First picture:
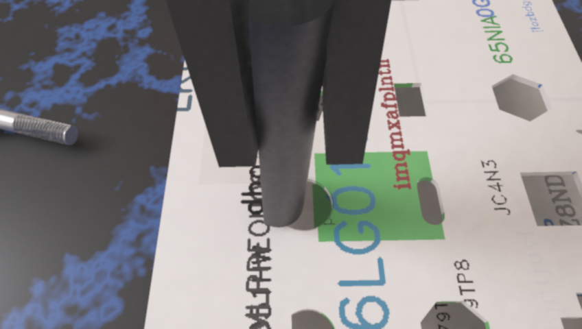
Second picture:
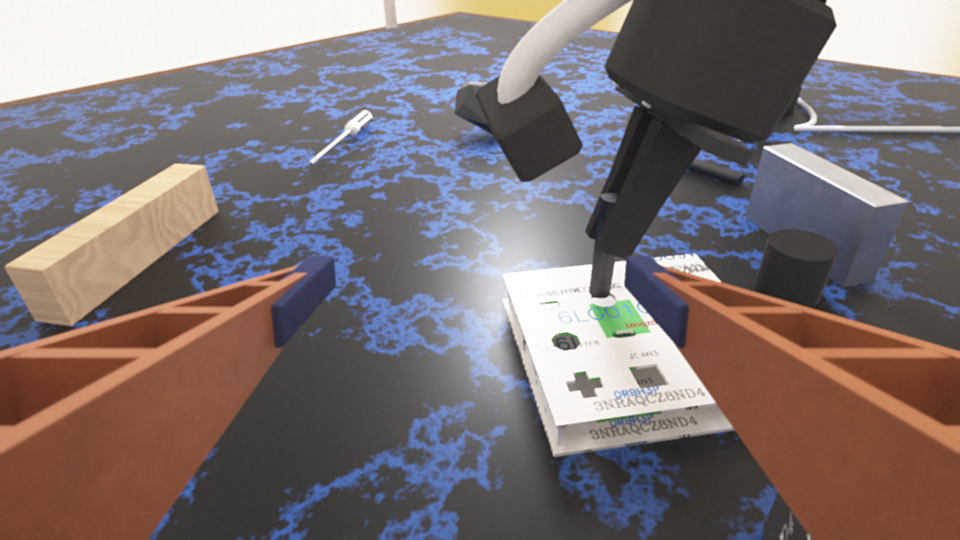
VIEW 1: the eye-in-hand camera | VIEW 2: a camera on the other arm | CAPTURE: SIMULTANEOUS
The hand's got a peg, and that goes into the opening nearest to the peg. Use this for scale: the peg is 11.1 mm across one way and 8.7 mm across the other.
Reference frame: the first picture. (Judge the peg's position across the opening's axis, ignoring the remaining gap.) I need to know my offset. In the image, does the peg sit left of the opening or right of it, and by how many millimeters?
Left of it, 5.7 mm
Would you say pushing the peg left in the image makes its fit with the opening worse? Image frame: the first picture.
Yes
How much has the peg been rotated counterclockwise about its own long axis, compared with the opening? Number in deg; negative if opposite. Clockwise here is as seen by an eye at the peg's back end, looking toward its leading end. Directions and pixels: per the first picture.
-1
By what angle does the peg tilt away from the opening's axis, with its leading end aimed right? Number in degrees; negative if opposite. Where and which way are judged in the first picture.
-3
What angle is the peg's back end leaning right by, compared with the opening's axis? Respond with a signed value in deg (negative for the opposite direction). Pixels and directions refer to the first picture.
3
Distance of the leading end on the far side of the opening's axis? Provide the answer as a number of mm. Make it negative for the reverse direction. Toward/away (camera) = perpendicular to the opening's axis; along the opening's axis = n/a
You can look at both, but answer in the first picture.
-0.2
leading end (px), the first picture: (278, 203)
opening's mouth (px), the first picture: (304, 202)
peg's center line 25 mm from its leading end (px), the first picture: (279, 145)
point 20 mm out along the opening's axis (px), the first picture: (305, 158)
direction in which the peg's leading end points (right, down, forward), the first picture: [-0.03, 0.48, 0.88]
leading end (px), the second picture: (599, 291)
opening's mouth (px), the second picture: (603, 298)
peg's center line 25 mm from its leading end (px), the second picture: (605, 251)
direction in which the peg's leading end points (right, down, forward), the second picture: [0.02, 0.81, 0.59]
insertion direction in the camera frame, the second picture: [0.02, 0.84, 0.55]
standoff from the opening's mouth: 0.4 mm
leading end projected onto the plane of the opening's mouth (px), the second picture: (599, 292)
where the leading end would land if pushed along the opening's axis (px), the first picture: (278, 204)
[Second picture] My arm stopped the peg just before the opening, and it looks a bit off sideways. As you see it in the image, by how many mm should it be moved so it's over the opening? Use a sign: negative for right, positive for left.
-2.5 mm
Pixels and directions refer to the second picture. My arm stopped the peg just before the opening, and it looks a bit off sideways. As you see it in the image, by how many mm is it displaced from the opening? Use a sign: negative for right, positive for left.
+2.5 mm
